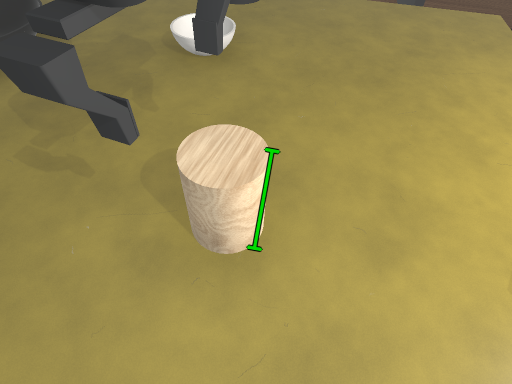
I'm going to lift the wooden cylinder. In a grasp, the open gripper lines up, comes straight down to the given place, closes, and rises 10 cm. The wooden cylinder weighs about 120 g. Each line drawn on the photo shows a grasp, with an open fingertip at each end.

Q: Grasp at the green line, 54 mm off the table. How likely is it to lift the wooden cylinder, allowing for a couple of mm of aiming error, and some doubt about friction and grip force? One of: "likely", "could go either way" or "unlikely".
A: unlikely
